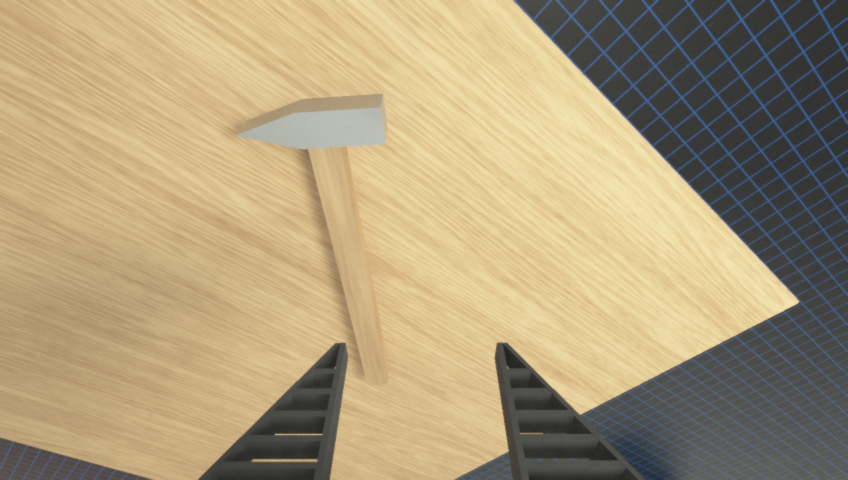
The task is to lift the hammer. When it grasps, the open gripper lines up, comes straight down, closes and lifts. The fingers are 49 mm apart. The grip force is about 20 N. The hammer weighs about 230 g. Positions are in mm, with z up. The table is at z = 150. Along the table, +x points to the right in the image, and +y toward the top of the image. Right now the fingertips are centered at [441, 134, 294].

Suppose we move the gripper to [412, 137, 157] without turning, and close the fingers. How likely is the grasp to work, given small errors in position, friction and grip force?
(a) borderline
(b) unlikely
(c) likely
b

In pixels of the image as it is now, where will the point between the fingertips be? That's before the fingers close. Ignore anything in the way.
[371, 152]

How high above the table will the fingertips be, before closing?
7 mm

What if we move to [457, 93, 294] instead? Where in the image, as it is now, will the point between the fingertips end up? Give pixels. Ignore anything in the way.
[464, 416]

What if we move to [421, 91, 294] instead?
[370, 420]
